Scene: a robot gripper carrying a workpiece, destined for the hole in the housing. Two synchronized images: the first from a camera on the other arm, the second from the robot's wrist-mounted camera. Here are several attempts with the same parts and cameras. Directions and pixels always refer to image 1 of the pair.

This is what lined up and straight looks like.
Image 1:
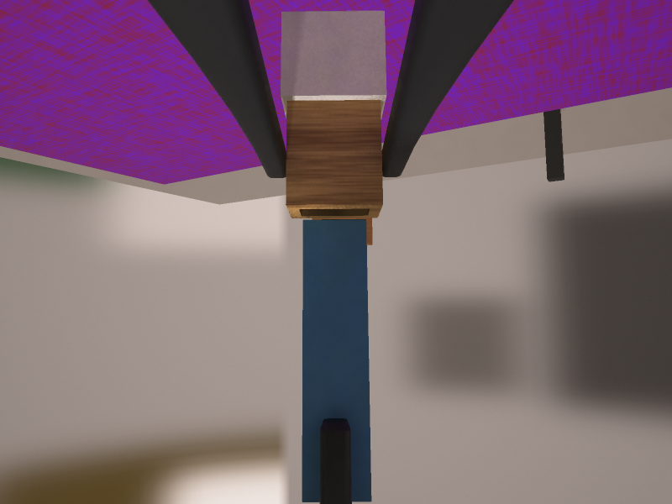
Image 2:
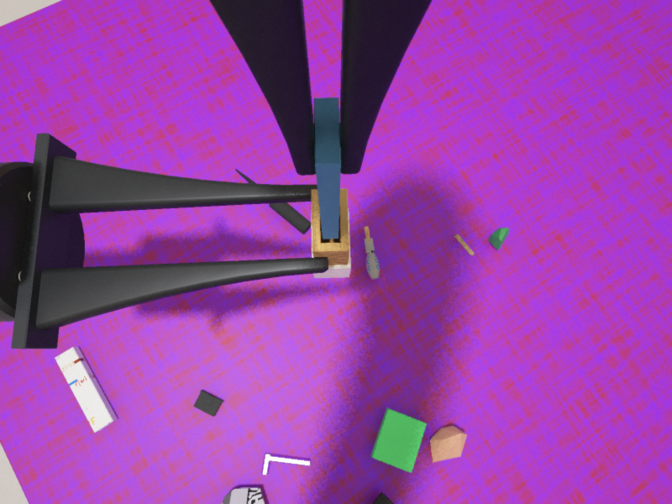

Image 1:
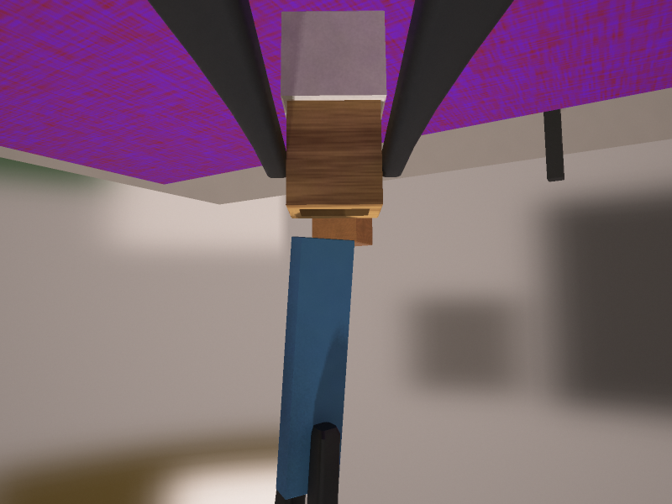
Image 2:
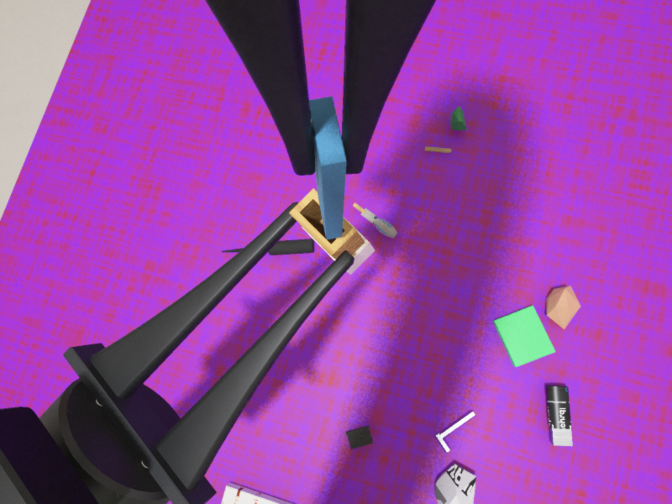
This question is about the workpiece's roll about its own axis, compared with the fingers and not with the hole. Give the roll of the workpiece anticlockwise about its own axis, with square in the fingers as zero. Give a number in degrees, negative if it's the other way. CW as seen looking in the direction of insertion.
+9
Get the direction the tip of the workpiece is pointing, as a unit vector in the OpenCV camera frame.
[0.06, -1.00, -0.02]
